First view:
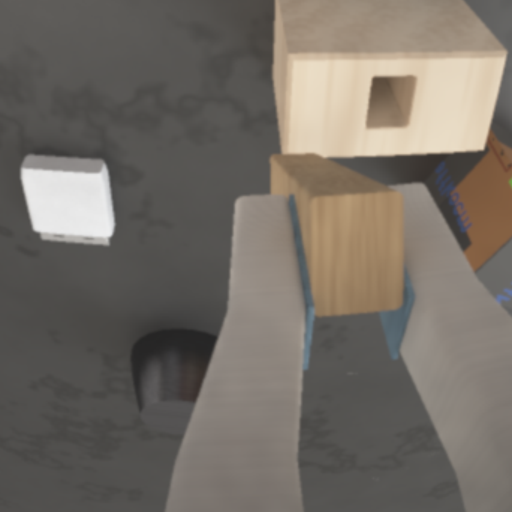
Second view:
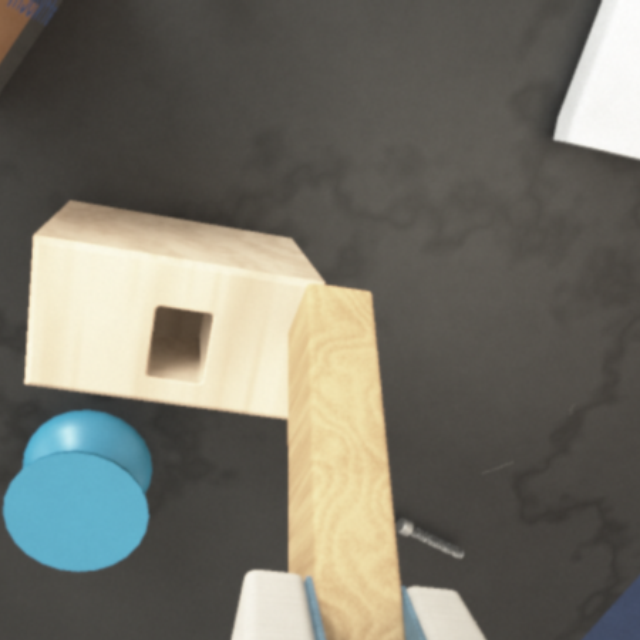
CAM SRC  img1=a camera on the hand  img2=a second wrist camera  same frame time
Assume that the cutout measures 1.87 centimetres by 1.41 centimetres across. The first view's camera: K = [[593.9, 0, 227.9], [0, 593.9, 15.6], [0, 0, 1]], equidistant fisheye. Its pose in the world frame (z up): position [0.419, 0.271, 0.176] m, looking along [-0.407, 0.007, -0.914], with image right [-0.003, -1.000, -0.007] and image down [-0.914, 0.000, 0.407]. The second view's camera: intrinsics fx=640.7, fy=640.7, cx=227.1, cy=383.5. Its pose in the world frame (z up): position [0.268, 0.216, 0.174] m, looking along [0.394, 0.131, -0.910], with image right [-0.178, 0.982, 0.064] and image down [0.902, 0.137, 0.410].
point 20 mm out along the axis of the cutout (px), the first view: x=406, y=141
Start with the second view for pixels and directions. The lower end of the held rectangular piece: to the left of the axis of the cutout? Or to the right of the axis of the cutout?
right
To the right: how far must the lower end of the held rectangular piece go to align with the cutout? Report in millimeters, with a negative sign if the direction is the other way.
-35
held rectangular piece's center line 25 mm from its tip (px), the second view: x=332, y=414
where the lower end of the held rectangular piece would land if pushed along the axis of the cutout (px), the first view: x=290, y=152
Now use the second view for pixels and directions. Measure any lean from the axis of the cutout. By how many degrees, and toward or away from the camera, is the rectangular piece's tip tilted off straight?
30 degrees, toward the camera.
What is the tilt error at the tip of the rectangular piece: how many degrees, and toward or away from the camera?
30° toward the camera
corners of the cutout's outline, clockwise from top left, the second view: x=156, y=305, x=214, y=314, x=201, y=384, x=146, y=377
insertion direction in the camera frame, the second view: [-0.06, -0.41, 0.91]
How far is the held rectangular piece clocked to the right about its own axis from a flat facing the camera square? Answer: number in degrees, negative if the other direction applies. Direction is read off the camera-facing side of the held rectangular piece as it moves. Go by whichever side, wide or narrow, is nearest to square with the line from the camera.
18
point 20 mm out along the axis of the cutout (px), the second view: x=179, y=379
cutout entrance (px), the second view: x=179, y=346
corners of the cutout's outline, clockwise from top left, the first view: x=371, y=76, x=416, y=75, x=408, y=127, x=364, y=128
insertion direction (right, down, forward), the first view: [0.01, -0.41, 0.91]
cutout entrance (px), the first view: x=390, y=102
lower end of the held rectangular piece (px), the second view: x=327, y=315
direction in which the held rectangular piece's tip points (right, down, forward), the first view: [0.00, 0.16, 0.99]
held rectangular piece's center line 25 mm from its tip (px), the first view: x=305, y=196
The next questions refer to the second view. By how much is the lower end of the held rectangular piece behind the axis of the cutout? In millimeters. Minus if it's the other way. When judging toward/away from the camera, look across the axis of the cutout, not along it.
-3
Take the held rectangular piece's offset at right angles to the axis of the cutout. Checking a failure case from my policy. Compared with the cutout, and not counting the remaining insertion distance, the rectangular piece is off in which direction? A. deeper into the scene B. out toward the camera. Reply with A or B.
B
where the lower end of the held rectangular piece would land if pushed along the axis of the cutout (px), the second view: x=314, y=295
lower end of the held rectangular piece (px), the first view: x=294, y=184
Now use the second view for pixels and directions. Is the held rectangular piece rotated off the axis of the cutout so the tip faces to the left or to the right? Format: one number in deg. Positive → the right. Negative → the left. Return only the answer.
14
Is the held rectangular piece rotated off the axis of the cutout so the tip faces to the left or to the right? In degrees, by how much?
14° right
